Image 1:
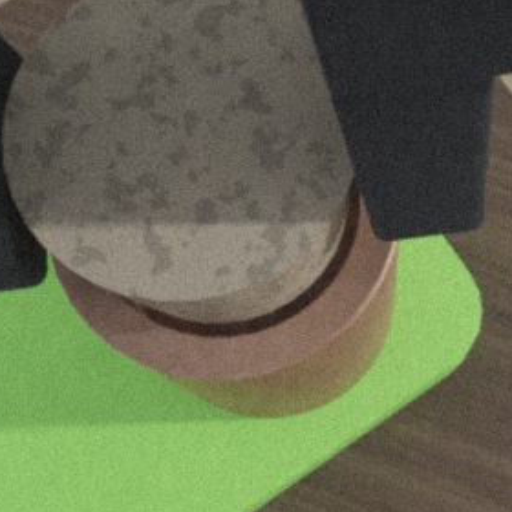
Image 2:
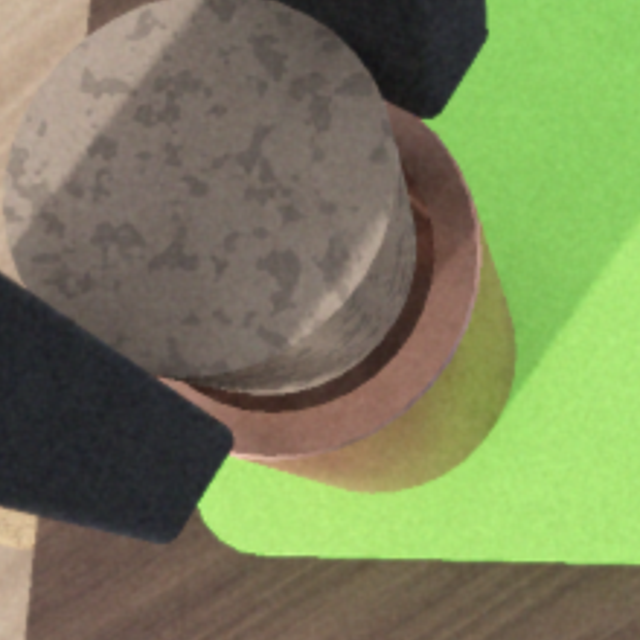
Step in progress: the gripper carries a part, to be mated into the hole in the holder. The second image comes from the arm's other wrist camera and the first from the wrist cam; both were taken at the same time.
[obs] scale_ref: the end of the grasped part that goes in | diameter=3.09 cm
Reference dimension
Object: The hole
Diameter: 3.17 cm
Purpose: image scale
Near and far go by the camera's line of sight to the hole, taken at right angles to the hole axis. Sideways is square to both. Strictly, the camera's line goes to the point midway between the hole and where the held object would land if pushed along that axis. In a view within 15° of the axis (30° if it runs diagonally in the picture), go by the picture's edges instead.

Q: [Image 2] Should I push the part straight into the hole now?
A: Yes. It's lined up and straight, so slide it straight in.
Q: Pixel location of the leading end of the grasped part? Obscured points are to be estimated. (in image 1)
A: (221, 199)
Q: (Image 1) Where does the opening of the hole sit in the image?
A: (224, 202)
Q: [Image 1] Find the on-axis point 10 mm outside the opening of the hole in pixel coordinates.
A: (209, 175)
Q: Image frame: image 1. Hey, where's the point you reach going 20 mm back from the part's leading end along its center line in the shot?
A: (189, 137)
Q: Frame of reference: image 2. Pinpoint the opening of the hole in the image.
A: (280, 258)
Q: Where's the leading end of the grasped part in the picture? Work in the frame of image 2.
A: (274, 253)
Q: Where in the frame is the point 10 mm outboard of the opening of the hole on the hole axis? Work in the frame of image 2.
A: (252, 230)
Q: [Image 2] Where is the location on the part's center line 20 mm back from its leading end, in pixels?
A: (209, 189)
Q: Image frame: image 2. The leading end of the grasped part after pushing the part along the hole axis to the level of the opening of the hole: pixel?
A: (279, 257)
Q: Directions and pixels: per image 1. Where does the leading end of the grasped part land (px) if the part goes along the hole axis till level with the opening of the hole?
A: (224, 203)
